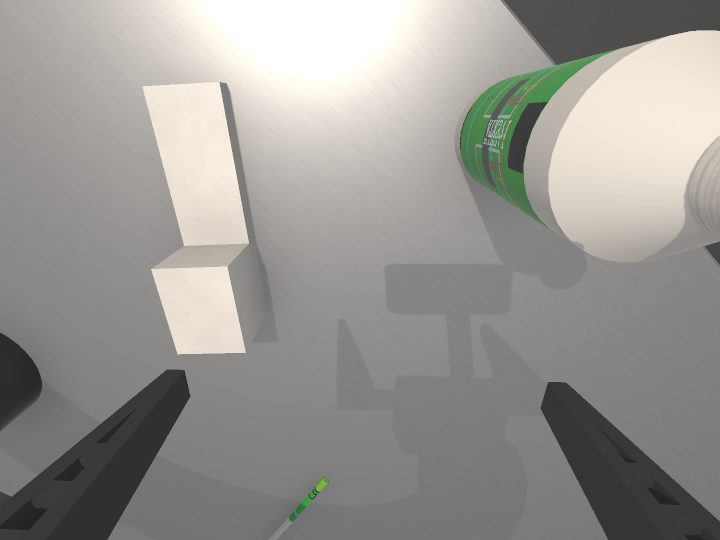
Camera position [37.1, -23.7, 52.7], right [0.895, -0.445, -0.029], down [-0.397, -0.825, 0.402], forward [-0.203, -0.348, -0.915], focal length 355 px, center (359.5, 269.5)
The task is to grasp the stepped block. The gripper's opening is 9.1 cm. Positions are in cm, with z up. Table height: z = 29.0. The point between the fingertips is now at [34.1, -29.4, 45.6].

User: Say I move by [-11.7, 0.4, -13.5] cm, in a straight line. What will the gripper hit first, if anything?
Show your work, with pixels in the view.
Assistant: Path of the gripper's tip: [364, 389] to [207, 298]
Height above the table: 16.6 cm to 3.1 cm
Nothing is in the way.
Answer: Nothing

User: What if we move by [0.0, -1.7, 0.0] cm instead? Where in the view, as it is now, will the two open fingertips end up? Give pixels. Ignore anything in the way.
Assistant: [226, 428] and [561, 440]

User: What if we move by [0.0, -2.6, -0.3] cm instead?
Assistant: [247, 441] and [564, 452]

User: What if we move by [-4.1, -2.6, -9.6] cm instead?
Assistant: [239, 321] and [404, 326]
